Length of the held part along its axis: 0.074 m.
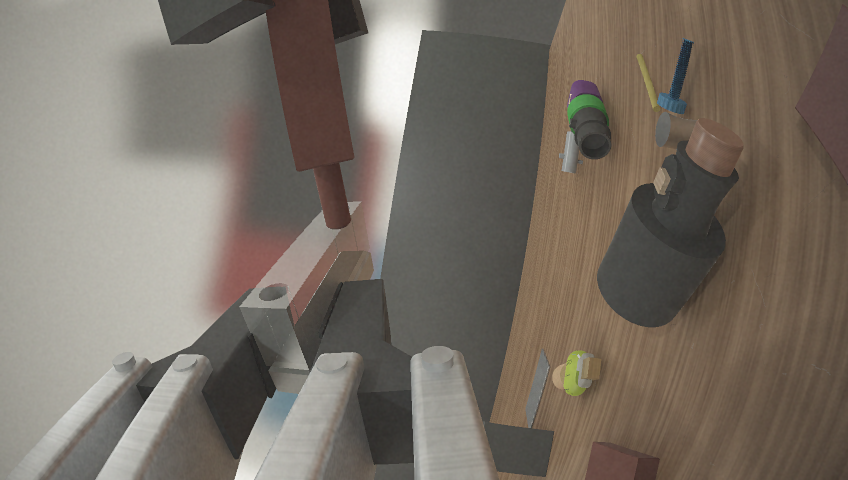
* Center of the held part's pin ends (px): [333, 197]
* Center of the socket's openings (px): [311, 242]
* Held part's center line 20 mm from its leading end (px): [317, 120]
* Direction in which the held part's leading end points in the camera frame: [0.13, 0.89, 0.44]
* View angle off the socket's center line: 66°
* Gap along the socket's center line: 5.9 mm
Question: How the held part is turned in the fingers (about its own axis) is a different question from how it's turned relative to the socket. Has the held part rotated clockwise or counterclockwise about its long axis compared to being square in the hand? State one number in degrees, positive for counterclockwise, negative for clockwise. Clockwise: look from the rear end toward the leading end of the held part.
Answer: 23
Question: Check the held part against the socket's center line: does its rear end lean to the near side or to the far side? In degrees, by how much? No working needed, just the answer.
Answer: Far side, 1°
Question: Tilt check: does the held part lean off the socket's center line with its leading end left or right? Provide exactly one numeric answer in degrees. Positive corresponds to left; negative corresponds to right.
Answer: -1
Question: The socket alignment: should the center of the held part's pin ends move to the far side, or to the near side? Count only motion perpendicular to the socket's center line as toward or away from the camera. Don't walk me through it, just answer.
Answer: Near side
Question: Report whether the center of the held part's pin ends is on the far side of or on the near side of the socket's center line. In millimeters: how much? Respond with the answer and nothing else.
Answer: Far side, 11.3 mm
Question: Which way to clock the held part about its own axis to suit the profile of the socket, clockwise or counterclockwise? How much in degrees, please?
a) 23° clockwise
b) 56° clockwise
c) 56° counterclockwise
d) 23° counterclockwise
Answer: a
